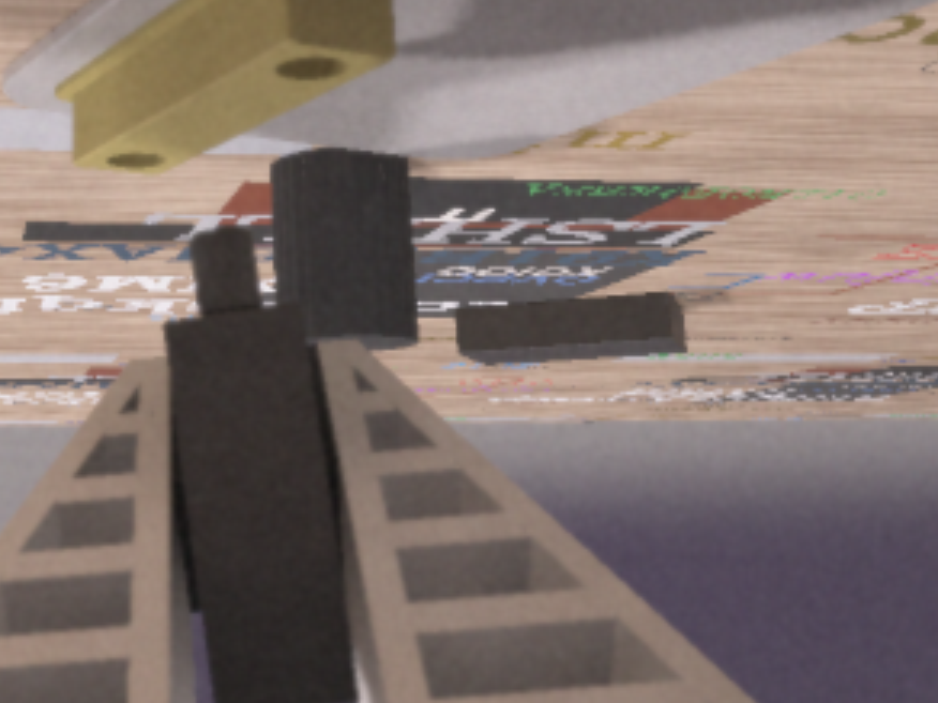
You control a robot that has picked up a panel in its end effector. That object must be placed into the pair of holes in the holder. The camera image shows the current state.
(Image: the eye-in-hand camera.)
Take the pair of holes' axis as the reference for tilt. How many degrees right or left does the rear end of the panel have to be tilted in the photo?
6.6° left.
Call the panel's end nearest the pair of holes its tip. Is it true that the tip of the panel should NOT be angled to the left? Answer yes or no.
yes
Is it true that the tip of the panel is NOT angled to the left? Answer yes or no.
no
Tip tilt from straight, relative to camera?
5.1° toward the camera.
